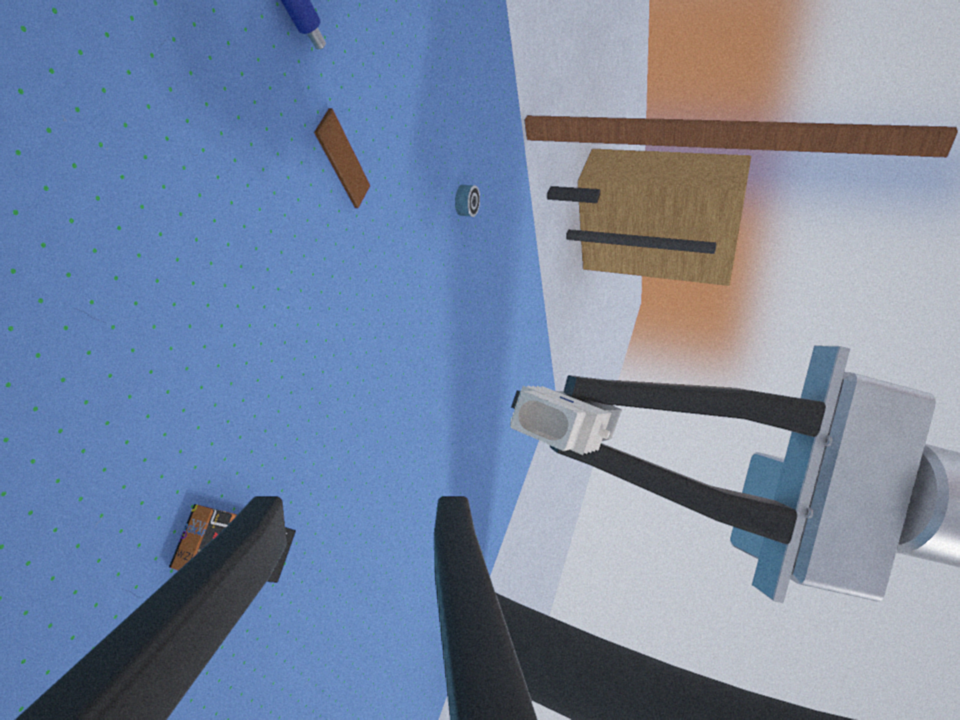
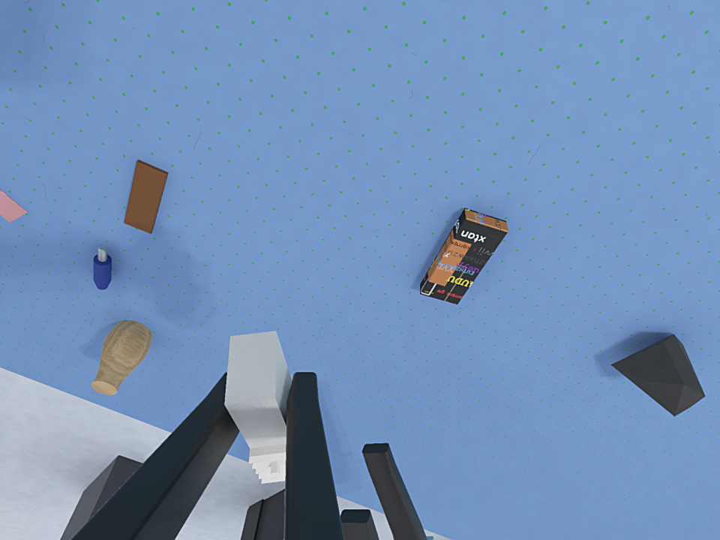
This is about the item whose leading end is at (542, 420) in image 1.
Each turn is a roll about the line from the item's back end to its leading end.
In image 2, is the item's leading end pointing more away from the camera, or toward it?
Away
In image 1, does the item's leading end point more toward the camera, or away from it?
Toward
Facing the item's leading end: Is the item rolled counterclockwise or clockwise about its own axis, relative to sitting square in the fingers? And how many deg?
Clockwise, 6°
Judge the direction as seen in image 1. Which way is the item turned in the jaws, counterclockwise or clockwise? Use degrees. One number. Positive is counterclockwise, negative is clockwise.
-6
